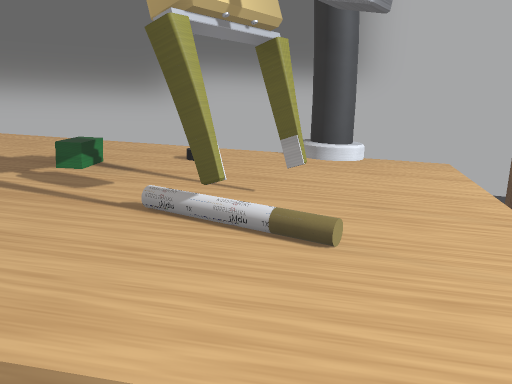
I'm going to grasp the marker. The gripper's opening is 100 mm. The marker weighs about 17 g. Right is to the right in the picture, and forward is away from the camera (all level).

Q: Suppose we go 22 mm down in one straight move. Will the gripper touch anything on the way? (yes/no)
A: yes
